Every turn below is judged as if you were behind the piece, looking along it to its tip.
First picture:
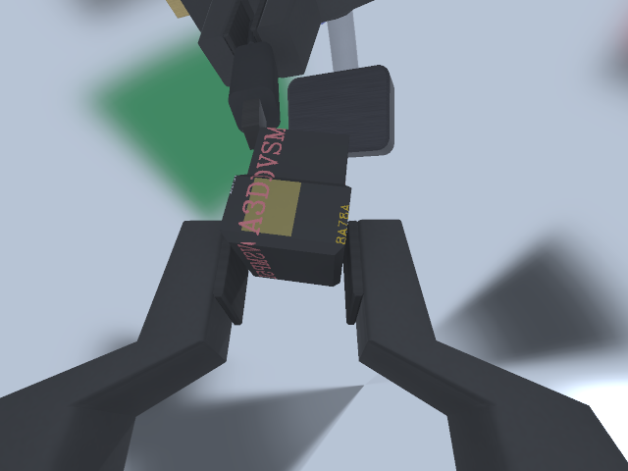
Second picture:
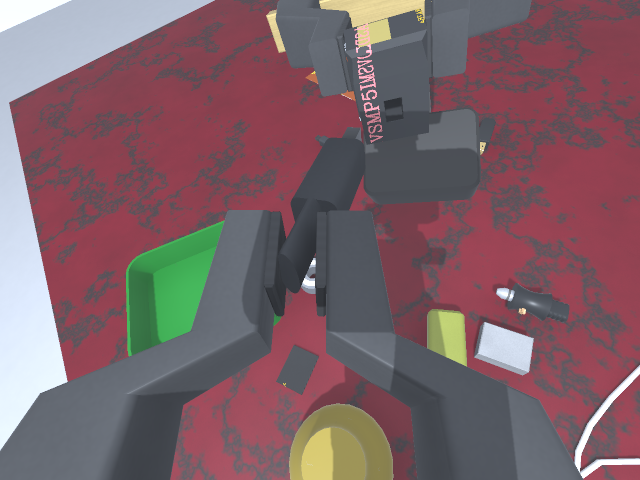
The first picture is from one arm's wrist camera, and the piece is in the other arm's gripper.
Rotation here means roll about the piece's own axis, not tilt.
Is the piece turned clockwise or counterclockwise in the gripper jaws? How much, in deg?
Counterclockwise, 7°
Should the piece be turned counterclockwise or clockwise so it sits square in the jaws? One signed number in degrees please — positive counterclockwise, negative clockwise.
-7
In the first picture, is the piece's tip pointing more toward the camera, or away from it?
Toward
